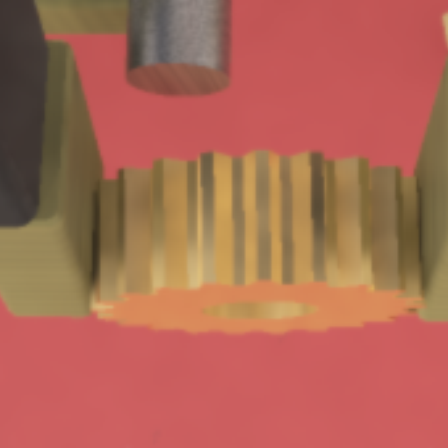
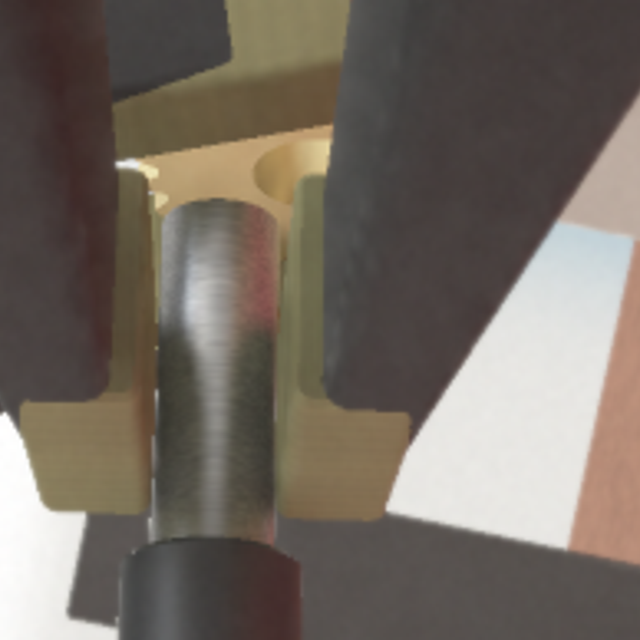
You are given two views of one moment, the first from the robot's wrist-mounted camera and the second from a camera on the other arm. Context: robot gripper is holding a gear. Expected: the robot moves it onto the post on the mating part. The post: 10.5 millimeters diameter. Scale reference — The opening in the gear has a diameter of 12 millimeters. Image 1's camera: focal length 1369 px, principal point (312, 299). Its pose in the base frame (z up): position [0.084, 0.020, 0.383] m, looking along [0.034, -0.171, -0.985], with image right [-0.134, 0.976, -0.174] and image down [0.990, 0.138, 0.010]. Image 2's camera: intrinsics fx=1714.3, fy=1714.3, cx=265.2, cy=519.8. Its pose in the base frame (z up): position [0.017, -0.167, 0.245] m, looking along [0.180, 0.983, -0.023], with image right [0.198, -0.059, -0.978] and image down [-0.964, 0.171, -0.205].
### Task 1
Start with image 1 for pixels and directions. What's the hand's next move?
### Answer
Move the gear 8.3 mm left and 7.4 mm to the near side. Then slide it straight on.
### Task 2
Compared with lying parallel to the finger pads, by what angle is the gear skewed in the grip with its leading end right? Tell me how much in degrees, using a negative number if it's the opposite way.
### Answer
-2
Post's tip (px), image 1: (178, 80)
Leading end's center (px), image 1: (257, 194)
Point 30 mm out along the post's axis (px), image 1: (170, 381)
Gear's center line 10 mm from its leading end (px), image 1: (259, 288)
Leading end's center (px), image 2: (315, 175)
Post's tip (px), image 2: (220, 227)
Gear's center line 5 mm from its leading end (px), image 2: (315, 130)
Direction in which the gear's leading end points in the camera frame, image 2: [-0.02, 0.93, -0.35]
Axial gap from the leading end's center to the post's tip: 9.6 mm
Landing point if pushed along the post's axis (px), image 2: (314, 265)
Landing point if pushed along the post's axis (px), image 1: (259, 105)
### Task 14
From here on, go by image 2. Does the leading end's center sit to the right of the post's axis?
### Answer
Yes
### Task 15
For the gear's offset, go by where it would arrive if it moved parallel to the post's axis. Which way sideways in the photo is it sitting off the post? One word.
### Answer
right
